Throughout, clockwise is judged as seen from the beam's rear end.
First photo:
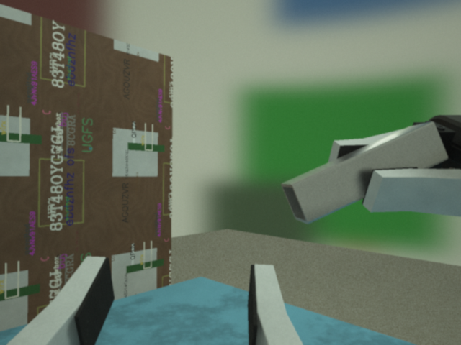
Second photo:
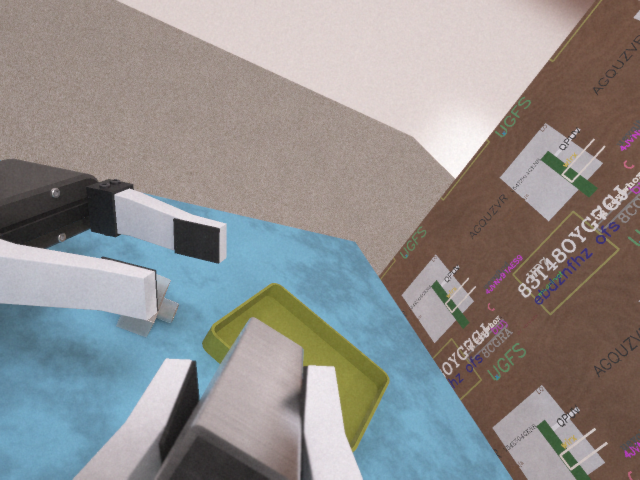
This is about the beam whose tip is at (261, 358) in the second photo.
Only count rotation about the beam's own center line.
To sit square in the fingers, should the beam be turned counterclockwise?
Yes
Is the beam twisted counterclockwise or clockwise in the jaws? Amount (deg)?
30.2 degrees clockwise
